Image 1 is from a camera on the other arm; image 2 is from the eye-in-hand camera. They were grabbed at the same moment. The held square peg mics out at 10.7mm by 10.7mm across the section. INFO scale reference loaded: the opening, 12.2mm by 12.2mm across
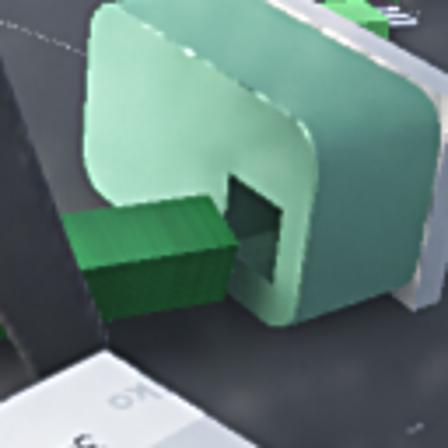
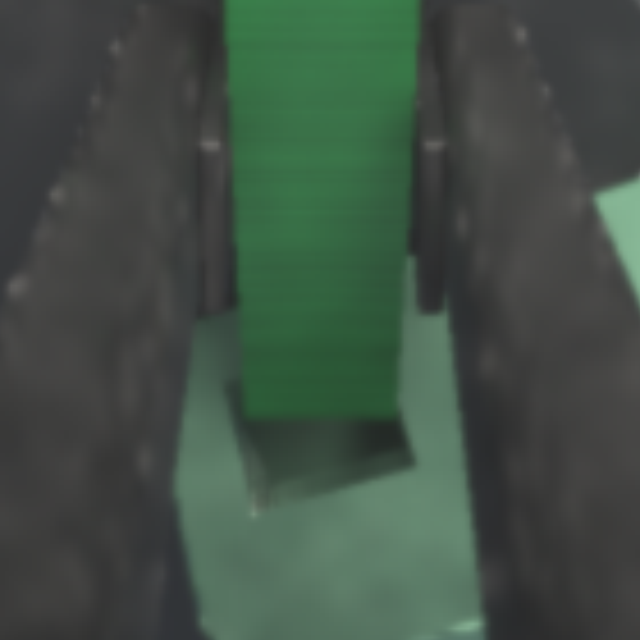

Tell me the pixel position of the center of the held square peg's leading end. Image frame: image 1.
[217, 246]
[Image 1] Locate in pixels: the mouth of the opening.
[251, 228]
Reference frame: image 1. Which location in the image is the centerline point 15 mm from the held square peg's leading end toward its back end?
[119, 261]
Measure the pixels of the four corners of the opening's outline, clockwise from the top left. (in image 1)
[229, 171], [283, 209], [273, 285], [220, 245]
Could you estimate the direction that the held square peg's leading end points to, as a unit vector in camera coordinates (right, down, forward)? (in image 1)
[0.92, -0.19, 0.35]
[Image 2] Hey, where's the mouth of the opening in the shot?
[317, 424]
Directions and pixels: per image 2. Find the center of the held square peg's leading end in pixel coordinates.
[321, 360]
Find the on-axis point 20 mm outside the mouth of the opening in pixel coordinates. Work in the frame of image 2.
[256, 280]
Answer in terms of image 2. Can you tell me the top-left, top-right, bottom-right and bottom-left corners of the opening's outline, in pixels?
[222, 382], [377, 338], [418, 466], [253, 514]
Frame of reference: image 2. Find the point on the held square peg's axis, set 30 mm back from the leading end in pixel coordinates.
[322, 91]
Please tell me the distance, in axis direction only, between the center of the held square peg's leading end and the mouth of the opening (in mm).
4.2 mm
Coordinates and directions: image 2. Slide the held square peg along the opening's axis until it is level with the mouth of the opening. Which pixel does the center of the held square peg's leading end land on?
[332, 388]
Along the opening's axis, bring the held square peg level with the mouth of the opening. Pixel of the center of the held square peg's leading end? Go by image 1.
[241, 239]
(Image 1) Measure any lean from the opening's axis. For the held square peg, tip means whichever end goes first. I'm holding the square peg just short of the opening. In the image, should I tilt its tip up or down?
Up
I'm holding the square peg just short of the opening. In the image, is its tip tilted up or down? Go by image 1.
Down
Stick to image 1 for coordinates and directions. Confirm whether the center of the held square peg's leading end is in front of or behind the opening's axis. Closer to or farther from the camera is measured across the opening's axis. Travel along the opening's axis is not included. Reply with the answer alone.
behind
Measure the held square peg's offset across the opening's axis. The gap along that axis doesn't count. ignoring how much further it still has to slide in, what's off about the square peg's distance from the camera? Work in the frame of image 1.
it's too far
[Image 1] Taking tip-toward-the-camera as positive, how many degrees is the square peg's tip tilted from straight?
9 degrees
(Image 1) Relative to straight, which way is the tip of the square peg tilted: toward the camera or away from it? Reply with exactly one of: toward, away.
toward
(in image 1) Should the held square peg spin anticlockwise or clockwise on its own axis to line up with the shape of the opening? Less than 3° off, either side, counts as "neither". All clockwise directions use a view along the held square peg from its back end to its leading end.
anticlockwise
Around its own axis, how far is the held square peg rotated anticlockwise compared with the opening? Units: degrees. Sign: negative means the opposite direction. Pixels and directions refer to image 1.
-13
